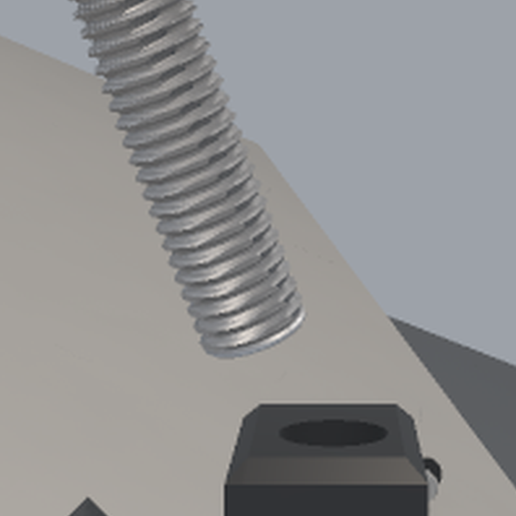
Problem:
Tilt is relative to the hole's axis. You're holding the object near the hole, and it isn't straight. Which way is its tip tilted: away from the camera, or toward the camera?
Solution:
away
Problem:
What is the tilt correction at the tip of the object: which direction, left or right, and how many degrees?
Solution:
Left, 18°
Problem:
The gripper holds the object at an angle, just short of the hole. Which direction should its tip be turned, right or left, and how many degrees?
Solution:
Left, 18 degrees
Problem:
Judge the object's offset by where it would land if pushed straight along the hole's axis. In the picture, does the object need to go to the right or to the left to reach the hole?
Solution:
It needs to go to the right.
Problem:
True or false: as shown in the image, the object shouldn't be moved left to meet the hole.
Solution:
True
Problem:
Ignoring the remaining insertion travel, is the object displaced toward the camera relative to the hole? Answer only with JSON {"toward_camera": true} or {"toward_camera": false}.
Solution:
{"toward_camera": true}
